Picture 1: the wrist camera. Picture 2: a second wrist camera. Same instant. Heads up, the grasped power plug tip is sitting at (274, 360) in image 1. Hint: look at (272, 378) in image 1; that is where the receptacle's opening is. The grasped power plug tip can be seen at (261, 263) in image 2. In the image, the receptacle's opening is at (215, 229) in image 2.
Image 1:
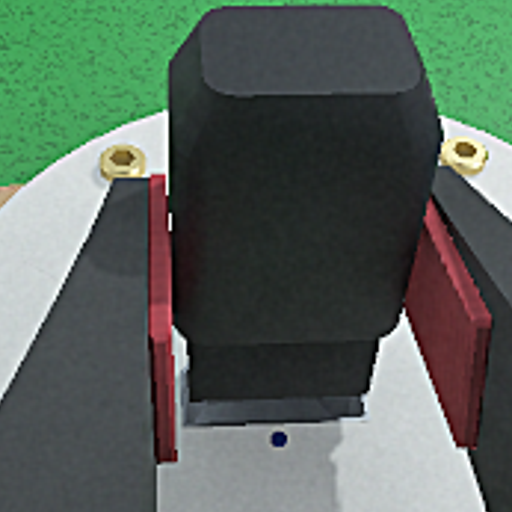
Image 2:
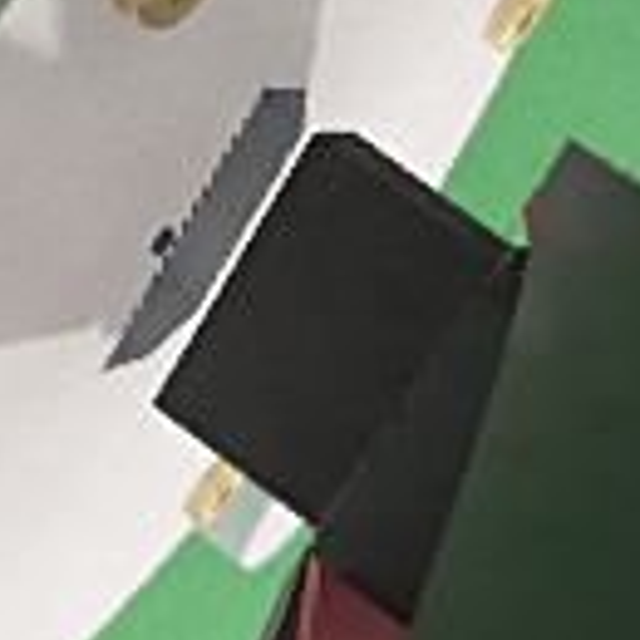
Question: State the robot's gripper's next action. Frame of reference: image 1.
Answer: It's lined up and straight, so guide it straight in.
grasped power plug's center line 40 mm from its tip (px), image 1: (300, 113)
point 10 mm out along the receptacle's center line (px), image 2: (332, 315)
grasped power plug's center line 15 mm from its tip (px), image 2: (439, 395)
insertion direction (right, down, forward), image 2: [-0.78, -0.61, 0.13]
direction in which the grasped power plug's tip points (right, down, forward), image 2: [-0.78, -0.61, 0.13]
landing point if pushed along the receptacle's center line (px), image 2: (215, 229)
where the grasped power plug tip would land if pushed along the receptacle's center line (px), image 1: (272, 378)
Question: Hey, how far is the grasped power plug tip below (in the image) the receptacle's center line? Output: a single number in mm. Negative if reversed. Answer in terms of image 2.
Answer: 0.0
